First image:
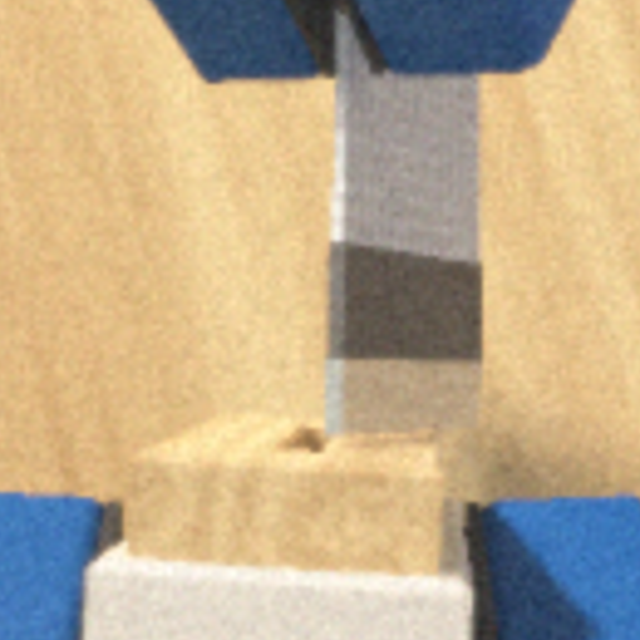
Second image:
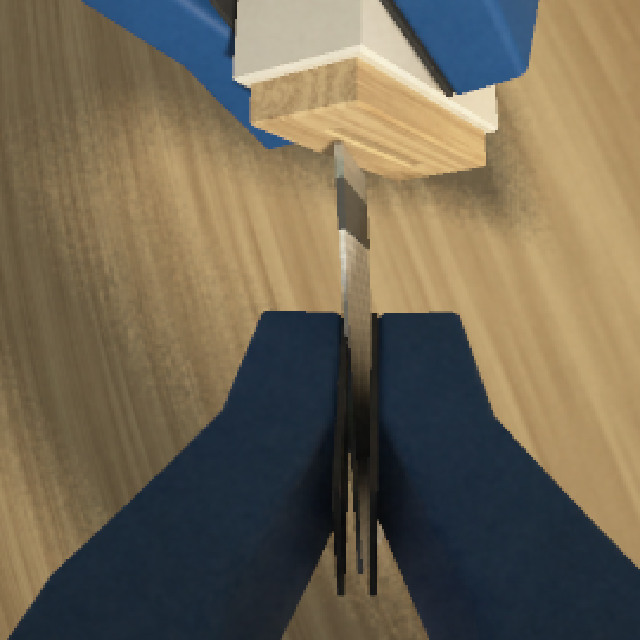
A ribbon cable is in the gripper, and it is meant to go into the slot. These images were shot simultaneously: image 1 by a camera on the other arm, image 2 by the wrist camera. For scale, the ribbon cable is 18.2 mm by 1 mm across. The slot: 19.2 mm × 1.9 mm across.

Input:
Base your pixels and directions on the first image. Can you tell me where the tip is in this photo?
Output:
[409, 431]

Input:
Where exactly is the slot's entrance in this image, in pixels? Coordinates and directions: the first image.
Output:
[312, 435]

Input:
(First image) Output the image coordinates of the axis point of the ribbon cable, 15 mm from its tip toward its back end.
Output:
[413, 166]

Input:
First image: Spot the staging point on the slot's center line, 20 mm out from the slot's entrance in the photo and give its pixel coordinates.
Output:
[329, 76]

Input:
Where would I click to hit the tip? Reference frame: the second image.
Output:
[351, 161]

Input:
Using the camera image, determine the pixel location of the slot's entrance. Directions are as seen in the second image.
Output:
[379, 149]

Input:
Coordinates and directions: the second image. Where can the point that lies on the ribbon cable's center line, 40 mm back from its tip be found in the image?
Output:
[368, 484]

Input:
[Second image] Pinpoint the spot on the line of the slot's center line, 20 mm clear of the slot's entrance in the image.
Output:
[382, 316]

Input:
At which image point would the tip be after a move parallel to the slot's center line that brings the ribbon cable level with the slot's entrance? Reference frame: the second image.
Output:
[351, 159]

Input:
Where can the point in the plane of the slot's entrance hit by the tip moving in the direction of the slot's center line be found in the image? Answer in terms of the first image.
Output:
[409, 437]

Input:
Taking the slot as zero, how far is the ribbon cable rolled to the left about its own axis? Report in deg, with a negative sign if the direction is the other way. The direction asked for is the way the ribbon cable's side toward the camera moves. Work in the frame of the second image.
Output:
-24

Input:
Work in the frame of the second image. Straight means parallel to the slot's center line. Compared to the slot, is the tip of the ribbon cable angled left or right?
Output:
Left.

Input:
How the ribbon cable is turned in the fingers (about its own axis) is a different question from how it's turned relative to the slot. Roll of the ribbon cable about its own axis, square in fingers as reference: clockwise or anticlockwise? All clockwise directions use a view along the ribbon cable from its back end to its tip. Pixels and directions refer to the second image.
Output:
Anticlockwise

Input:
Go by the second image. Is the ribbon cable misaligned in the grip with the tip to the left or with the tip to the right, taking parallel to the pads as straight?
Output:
Left

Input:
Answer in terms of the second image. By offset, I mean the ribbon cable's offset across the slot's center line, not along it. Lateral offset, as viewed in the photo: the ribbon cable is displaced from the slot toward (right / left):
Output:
Left

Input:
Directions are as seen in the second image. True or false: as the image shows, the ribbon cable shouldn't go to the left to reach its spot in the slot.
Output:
True

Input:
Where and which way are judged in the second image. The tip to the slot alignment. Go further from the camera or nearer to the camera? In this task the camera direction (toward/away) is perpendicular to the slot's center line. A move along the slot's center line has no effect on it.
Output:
Nearer

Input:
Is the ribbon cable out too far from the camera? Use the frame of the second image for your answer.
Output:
Yes
